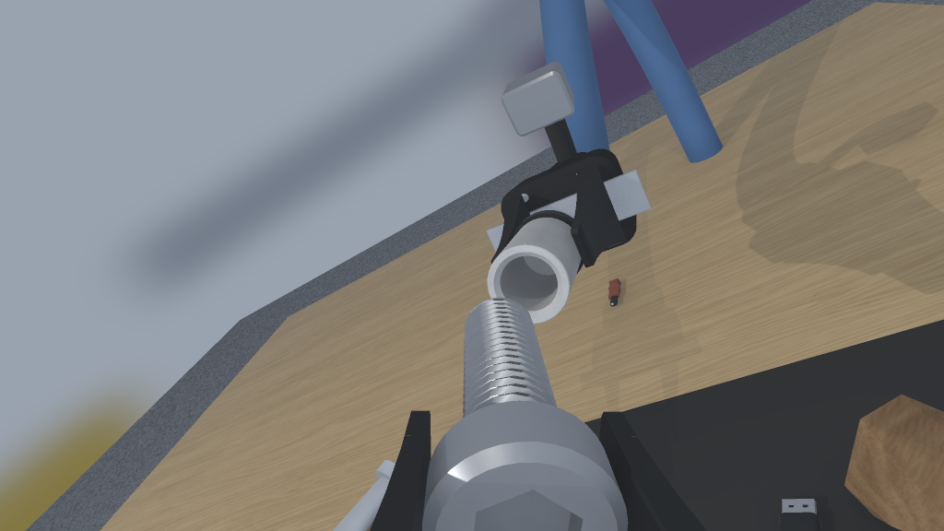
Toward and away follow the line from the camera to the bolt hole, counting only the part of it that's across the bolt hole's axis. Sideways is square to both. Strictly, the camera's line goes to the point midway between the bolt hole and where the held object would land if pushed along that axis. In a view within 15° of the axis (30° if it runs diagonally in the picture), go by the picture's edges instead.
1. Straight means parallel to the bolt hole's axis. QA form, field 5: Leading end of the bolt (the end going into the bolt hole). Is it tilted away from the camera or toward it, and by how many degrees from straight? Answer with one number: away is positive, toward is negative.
8°
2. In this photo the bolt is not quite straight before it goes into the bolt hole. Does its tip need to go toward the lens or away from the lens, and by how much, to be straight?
Toward the lens, 8°
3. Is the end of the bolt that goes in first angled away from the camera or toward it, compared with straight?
away
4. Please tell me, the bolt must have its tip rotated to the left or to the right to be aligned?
To the right.
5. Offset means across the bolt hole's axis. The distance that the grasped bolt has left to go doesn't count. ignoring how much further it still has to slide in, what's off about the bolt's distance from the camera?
it's too close
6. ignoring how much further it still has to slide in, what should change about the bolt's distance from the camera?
make it farther
